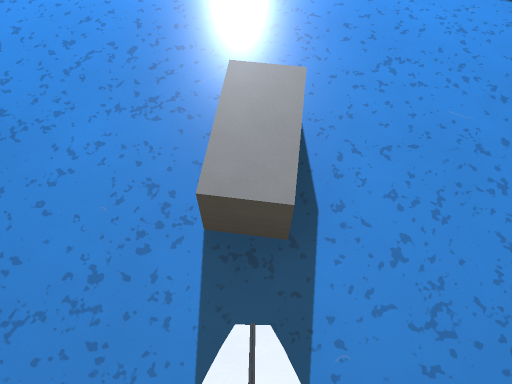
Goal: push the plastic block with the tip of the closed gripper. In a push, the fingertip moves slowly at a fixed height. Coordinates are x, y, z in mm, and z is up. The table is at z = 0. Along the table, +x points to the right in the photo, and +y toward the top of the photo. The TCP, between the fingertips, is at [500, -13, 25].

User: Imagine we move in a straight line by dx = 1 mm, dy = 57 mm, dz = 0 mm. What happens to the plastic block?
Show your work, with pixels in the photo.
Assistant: The push goes from [252, 338] to [255, 191].
In the photo, it goes mostly up.
The center of mass is at [257, 145]. Projected to the push's height, it's at [257, 131].
The push's line passes through the center of mass.
Pushing up, through the center of mass, slides it with almost no turn.
Answer: It slides along with almost no turn.
